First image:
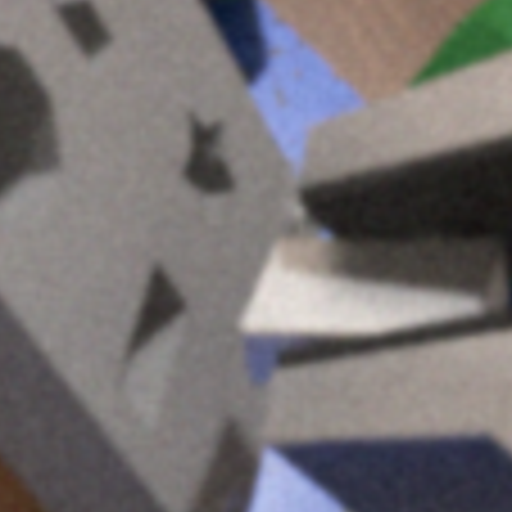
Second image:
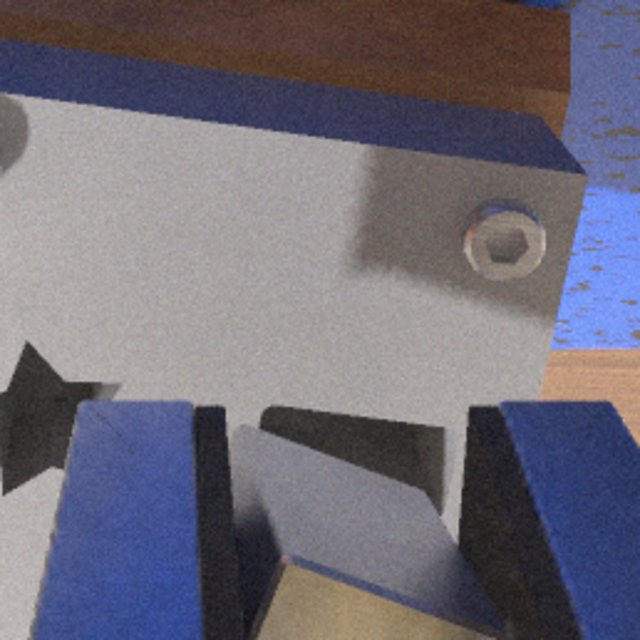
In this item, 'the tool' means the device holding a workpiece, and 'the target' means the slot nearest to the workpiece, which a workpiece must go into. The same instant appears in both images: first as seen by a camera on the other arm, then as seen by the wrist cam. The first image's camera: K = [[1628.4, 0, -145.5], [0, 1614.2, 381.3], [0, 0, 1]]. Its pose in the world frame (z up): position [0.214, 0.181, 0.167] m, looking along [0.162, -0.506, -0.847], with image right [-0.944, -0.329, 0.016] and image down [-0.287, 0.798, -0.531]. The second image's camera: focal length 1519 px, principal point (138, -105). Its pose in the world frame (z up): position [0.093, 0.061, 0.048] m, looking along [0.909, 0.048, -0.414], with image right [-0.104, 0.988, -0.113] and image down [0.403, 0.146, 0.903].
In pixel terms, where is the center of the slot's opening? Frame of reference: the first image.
(154, 343)
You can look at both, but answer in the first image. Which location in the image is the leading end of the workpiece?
(262, 310)
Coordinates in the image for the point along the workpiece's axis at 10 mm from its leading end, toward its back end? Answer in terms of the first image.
(370, 312)
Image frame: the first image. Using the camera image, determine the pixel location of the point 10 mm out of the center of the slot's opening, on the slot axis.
(251, 333)
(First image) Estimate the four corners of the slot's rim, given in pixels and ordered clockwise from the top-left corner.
(156, 257), (189, 307), (153, 430), (117, 382)
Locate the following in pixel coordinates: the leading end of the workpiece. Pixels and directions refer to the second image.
(314, 502)
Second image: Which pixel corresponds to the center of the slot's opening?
(353, 462)
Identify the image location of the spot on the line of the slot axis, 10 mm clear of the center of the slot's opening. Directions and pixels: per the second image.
(376, 543)
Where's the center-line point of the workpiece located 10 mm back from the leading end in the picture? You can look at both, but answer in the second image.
(343, 569)
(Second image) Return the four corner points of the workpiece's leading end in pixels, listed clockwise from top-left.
(240, 426), (421, 494), (389, 577), (207, 510)
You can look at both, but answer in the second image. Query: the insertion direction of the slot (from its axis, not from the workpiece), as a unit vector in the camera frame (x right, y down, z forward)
[-0.02, -0.20, 0.98]
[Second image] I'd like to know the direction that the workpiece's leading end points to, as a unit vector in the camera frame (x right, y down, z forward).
[-0.06, -0.02, 1.00]
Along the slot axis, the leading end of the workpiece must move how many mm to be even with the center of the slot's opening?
9.3 mm
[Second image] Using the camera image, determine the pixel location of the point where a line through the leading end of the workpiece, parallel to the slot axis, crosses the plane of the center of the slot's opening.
(298, 430)
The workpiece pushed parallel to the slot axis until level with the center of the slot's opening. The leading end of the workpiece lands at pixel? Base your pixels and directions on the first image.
(174, 319)
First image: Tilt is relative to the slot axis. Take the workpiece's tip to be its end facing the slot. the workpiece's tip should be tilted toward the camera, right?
no
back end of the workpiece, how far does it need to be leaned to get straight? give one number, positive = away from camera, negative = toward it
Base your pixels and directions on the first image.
-7°
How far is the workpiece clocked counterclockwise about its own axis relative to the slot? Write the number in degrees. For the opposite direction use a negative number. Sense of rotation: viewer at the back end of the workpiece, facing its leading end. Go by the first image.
-13
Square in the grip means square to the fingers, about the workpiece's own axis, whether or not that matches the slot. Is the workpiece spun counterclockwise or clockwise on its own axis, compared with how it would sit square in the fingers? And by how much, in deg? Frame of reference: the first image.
22° clockwise
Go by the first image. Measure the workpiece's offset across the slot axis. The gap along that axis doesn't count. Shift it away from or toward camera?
Toward
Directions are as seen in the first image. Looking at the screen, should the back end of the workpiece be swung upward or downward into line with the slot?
upward
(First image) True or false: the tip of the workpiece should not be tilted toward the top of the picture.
True
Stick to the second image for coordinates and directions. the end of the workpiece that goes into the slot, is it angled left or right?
left
